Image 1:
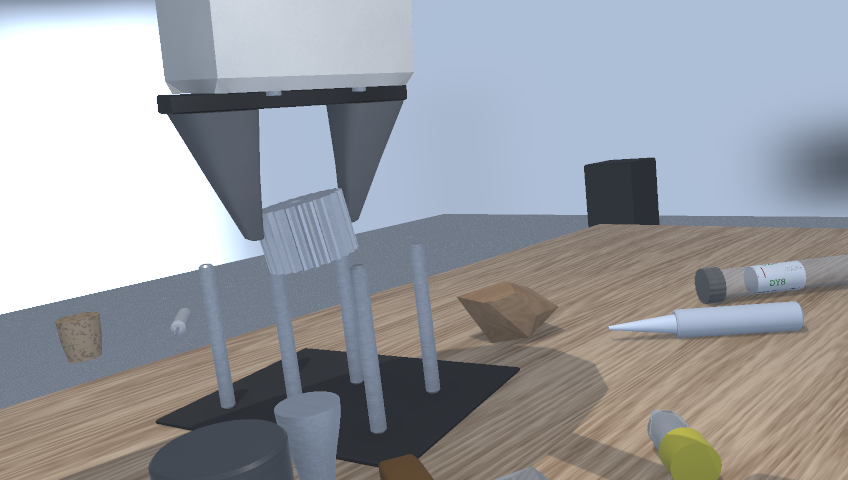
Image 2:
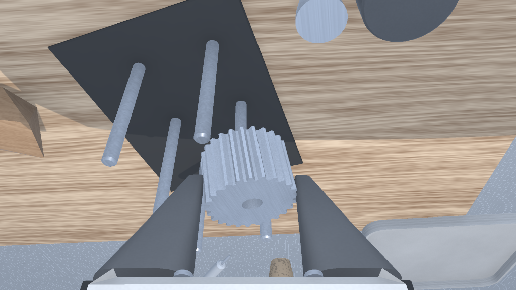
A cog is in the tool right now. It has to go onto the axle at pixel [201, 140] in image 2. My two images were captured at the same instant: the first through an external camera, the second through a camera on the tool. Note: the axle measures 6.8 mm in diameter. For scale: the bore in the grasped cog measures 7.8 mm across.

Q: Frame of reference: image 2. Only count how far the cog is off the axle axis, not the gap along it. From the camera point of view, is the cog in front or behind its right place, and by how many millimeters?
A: Behind, 1.0 mm
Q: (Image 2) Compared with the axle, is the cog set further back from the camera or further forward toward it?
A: Further back
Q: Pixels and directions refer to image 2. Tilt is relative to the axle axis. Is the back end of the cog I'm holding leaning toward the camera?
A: No.
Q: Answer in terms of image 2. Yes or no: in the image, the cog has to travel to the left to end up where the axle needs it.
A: Yes
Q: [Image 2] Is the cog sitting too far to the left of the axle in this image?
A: No
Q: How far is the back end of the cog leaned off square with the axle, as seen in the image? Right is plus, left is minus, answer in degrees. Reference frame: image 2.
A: 9°
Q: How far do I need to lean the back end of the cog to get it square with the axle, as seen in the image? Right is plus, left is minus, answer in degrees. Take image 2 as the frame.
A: -9°
